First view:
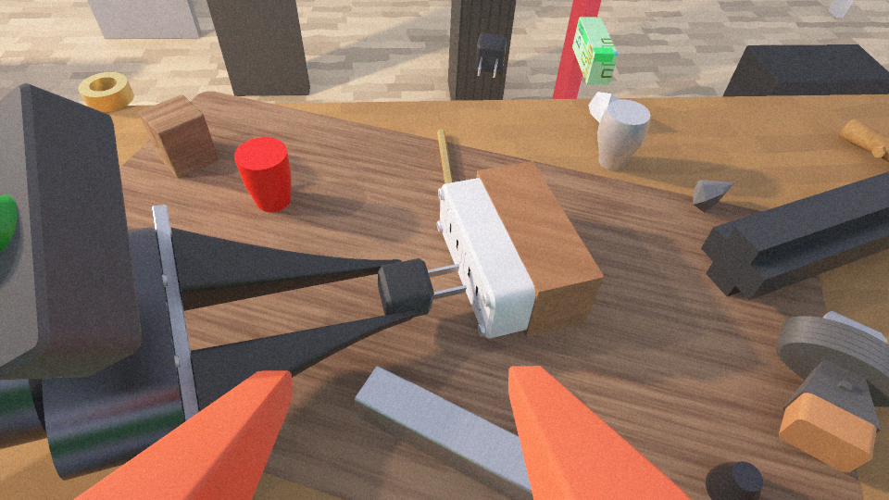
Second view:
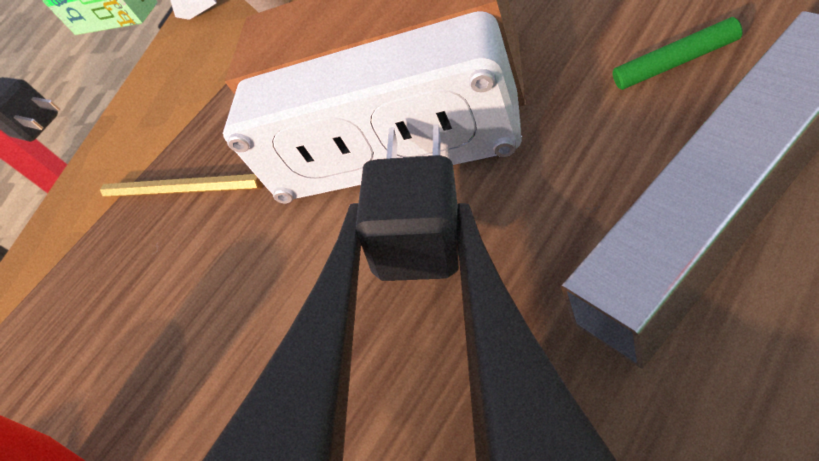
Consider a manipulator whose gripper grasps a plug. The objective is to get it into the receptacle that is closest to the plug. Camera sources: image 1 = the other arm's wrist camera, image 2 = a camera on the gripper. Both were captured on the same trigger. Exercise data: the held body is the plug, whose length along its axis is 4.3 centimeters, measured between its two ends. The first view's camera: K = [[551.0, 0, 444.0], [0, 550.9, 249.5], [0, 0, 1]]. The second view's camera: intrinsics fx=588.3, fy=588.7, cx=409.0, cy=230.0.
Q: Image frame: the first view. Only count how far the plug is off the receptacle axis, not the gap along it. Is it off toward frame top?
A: Yes
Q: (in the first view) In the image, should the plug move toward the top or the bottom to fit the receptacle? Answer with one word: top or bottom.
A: bottom
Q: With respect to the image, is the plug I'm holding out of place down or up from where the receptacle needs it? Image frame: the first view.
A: up
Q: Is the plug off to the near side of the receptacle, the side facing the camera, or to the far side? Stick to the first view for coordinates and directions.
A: near
